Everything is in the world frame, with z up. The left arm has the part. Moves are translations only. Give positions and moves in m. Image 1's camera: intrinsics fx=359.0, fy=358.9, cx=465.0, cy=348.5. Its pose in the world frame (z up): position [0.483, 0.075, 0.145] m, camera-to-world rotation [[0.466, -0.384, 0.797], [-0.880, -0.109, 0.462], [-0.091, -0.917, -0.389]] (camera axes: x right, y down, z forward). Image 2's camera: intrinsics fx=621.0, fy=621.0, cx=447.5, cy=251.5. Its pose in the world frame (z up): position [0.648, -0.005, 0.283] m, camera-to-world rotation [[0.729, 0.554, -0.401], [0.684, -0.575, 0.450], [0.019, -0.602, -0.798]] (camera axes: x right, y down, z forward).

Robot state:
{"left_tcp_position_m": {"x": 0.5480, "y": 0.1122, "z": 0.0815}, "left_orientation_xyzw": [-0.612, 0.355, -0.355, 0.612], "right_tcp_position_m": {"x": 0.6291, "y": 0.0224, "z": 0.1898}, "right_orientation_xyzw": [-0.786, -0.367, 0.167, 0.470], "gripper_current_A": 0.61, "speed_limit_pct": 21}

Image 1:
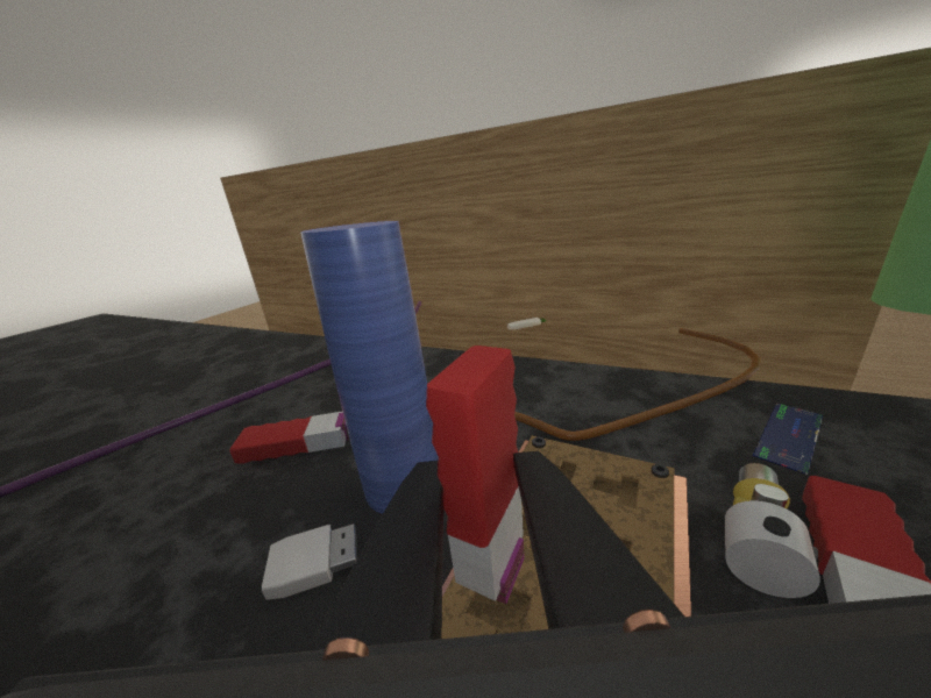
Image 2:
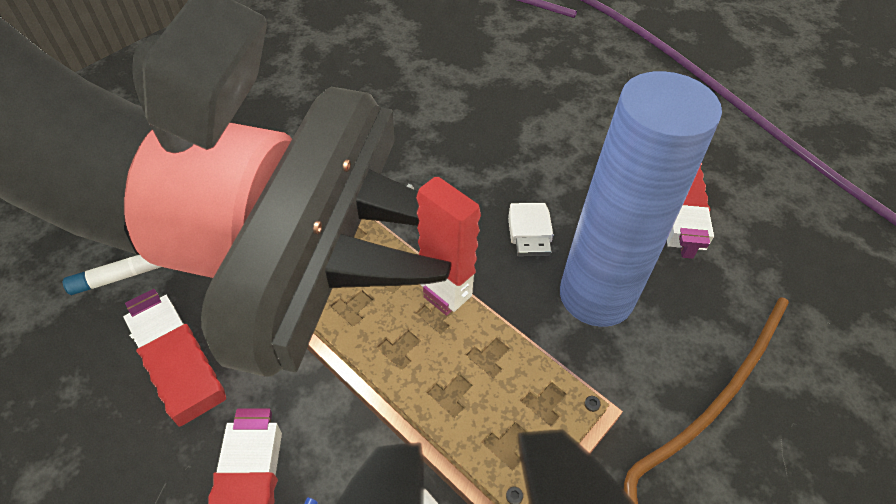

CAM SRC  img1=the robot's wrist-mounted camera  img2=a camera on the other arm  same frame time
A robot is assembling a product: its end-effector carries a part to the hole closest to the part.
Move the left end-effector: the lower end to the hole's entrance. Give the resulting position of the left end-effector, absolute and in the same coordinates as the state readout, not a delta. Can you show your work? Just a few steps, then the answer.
Now at {"x": 0.5480, "y": 0.1122, "z": 0.0815}
Move by {"x": -0.0022, "y": -0.0012, "z": -0.0133}
x: 0.5480 - 0.0022 = 0.5458
y: 0.1122 - 0.0012 = 0.1110
z: 0.0815 - 0.0133 = 0.0682
Final answer: {"x": 0.5458, "y": 0.1110, "z": 0.0682}
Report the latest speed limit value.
21%
